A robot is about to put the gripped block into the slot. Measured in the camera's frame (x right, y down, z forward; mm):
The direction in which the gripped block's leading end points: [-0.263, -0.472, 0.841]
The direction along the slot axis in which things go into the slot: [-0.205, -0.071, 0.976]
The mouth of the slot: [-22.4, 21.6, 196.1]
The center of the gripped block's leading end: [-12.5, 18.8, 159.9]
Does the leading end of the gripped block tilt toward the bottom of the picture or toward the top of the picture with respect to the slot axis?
Up
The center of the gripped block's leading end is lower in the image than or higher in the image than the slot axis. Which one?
Higher
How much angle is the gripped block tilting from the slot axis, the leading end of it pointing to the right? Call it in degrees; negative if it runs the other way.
-4.5
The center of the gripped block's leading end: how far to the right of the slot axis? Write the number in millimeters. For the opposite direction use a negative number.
2.4
